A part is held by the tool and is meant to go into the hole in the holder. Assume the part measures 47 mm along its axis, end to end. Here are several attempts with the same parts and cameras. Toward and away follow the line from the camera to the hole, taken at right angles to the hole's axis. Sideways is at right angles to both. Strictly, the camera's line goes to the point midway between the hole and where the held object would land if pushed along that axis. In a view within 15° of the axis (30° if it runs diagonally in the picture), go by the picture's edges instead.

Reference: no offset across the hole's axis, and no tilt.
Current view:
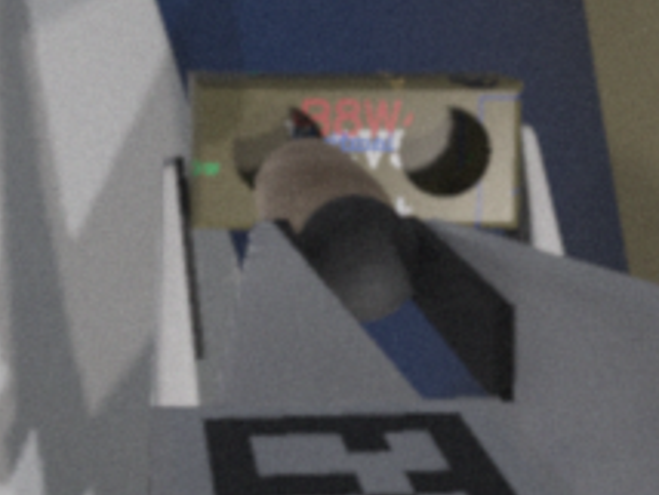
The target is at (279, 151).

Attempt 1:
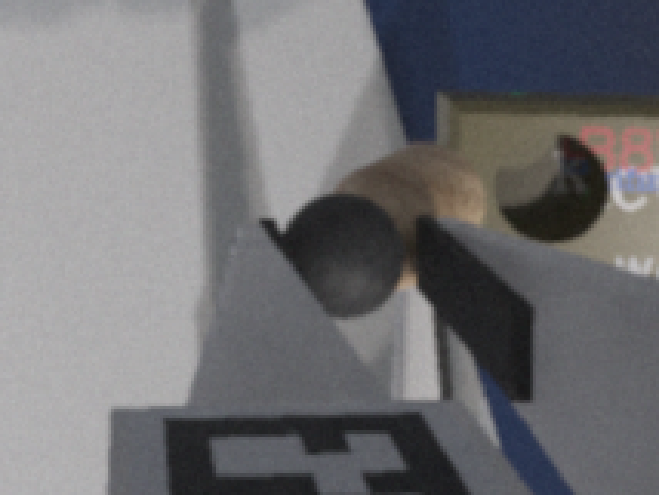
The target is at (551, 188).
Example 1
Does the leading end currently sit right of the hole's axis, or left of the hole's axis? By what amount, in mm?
19.9 mm left
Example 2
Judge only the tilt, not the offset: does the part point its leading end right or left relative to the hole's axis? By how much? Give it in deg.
22° right
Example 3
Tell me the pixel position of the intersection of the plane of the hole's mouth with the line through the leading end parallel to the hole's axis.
(424, 186)

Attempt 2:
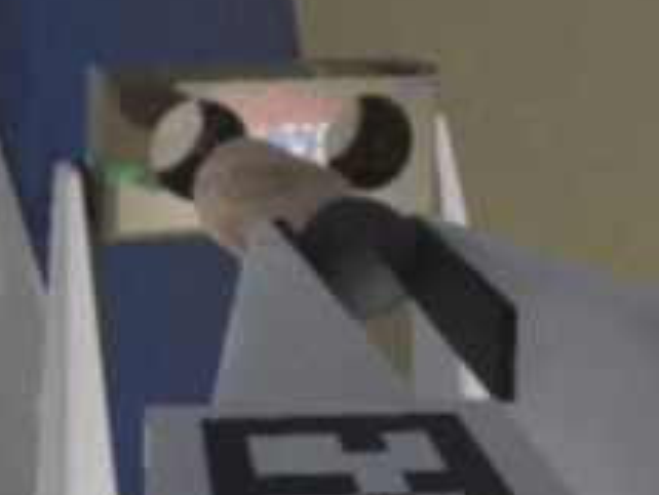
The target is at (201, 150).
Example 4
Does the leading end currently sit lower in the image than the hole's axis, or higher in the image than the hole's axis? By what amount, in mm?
2.1 mm lower
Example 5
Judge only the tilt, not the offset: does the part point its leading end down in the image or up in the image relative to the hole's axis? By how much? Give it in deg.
0°
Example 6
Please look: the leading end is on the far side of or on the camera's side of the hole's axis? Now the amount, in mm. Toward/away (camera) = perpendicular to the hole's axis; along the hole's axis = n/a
2.0 mm to the far side
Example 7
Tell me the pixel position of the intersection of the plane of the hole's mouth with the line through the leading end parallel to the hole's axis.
(204, 167)

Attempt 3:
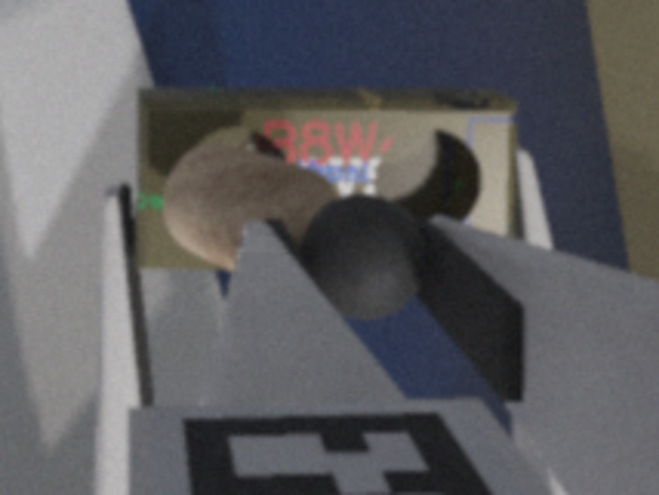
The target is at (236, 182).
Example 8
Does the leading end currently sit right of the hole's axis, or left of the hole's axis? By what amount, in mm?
4.8 mm left
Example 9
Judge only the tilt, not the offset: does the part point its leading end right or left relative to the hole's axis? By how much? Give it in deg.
25° left
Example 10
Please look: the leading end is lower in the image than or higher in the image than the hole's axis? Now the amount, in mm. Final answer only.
0.2 mm lower
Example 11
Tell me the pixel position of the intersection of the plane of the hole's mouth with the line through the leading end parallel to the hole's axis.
(207, 183)

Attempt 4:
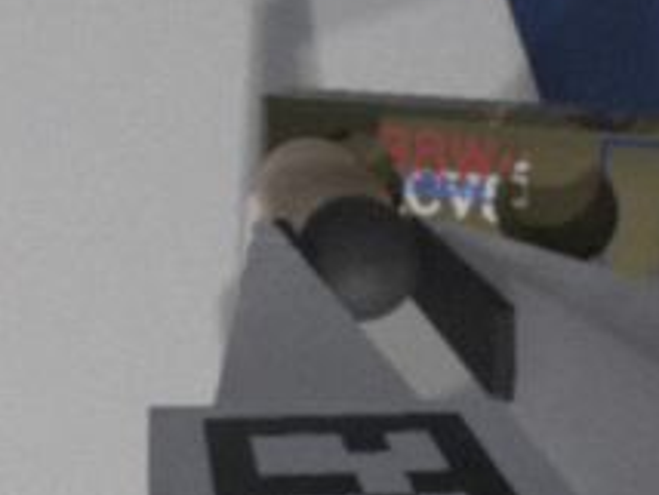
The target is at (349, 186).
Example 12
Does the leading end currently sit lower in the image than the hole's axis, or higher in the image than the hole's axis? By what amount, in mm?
2.0 mm higher
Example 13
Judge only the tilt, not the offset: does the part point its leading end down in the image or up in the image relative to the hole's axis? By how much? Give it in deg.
15° up
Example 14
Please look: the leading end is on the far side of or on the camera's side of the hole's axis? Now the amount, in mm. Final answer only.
4.2 mm to the far side
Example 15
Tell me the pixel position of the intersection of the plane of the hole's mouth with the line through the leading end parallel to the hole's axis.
(321, 186)

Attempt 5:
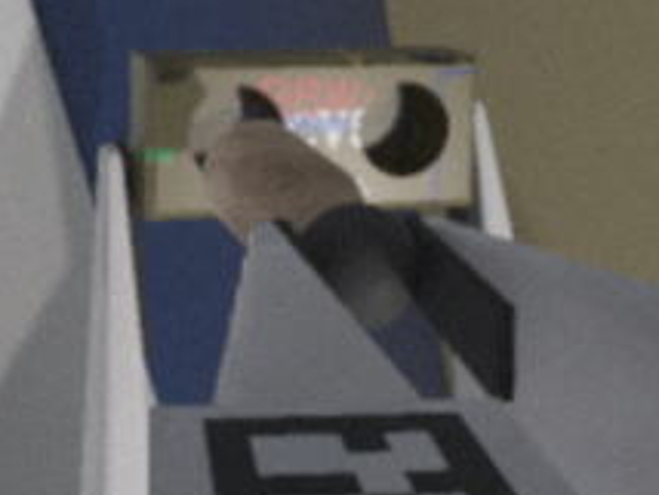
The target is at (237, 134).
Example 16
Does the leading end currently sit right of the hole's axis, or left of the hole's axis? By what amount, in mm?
4.1 mm left
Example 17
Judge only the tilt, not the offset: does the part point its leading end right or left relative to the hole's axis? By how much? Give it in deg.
2° left
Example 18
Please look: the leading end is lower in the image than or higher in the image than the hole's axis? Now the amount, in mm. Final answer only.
1.2 mm lower
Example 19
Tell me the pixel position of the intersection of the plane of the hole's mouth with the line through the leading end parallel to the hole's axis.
(214, 142)

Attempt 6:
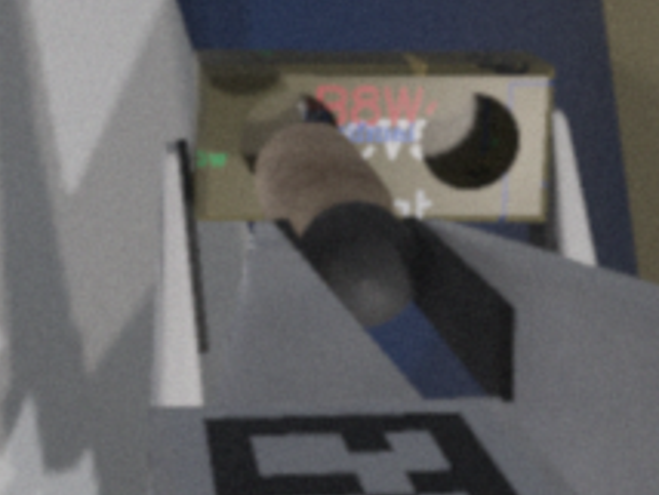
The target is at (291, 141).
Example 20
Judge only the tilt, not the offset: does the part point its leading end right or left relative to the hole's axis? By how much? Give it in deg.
0°
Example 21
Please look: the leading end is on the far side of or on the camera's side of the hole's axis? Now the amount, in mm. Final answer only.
0.1 mm to the camera's side
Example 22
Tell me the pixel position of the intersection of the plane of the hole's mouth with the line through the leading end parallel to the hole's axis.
(291, 141)

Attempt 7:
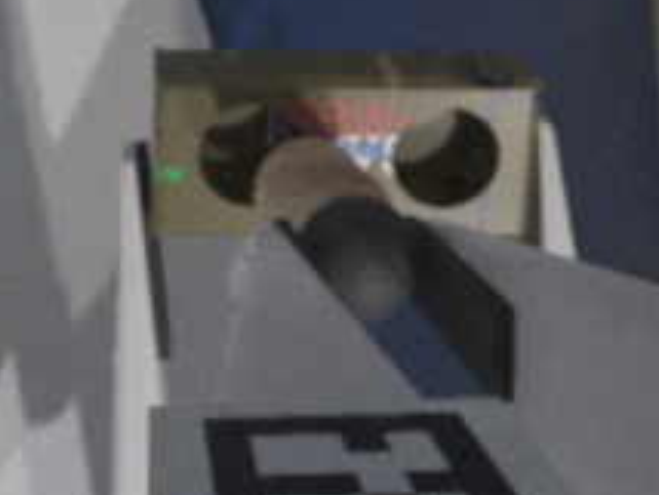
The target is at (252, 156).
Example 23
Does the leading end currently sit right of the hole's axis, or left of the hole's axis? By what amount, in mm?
7.5 mm right
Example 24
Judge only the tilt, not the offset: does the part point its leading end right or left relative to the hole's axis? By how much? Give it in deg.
5° left
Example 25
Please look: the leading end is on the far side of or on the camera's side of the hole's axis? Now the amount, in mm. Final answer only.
4.6 mm to the far side
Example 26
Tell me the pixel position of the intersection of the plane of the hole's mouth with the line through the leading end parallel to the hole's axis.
(303, 171)
